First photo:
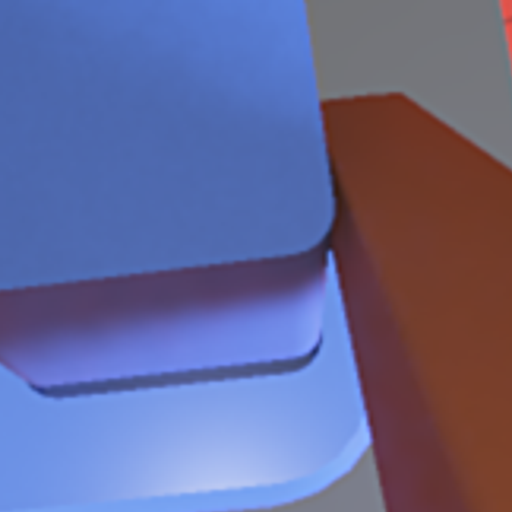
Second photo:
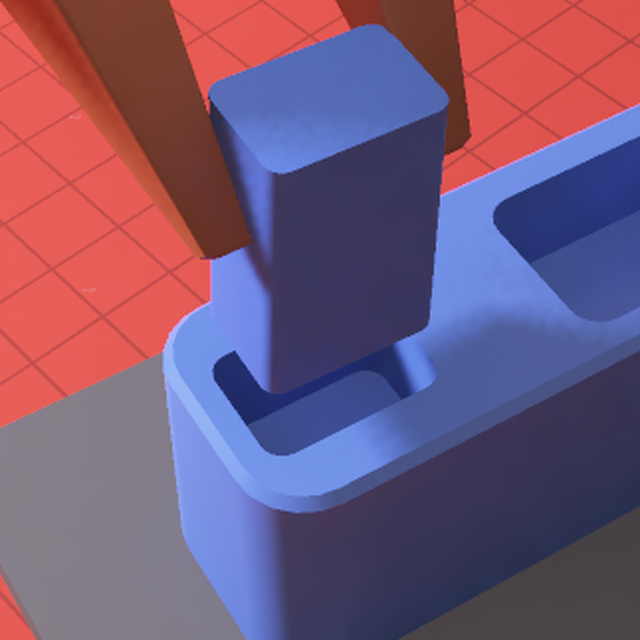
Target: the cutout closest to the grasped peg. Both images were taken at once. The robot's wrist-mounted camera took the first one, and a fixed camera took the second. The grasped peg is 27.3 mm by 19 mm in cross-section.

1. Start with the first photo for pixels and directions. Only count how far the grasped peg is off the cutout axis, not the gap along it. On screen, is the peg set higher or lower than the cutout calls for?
lower
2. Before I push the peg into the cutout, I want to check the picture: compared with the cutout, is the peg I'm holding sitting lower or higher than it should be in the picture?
lower
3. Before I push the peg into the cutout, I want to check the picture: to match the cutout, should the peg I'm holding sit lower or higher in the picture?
higher
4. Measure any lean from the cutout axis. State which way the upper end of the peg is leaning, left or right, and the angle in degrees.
Left, 3 degrees
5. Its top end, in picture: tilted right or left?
left
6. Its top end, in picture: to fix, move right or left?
right
